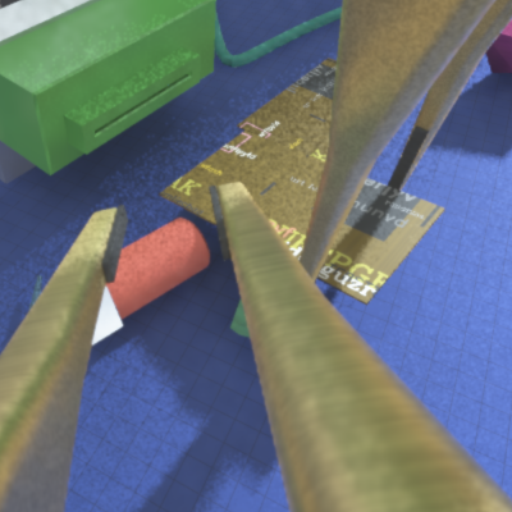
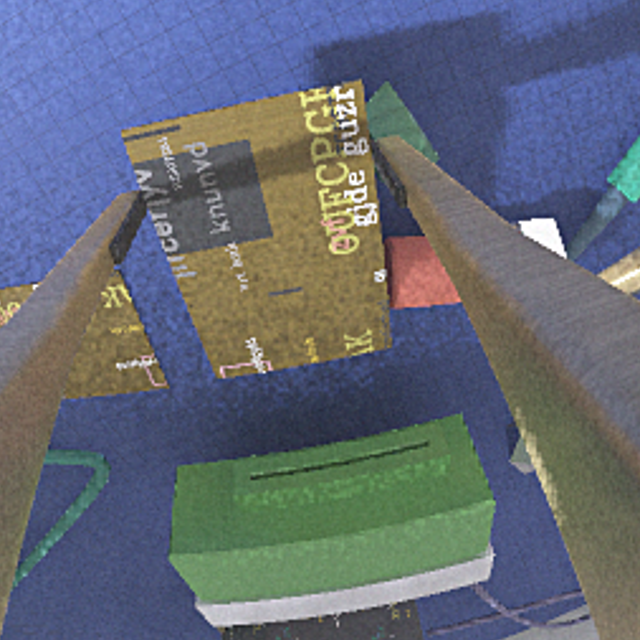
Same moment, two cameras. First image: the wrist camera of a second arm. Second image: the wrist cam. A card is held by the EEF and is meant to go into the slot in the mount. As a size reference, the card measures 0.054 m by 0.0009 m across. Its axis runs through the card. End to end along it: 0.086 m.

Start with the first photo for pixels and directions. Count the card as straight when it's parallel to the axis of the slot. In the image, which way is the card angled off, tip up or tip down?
Tip down

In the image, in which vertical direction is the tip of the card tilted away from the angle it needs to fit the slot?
Down

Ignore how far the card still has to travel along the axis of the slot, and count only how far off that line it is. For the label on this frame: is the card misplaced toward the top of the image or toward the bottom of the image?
Bottom

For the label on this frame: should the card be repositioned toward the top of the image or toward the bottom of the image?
Top

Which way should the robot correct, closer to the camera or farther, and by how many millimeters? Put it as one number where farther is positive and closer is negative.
-17.2 mm

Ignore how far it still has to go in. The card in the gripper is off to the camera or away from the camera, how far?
Away from the camera, 17.2 mm.

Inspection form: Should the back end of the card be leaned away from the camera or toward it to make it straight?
The back end should be leaned 4.4° away from the camera.

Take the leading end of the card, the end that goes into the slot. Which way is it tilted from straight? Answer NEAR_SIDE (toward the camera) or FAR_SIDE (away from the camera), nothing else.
FAR_SIDE

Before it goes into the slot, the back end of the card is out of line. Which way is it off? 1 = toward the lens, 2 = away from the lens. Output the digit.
1
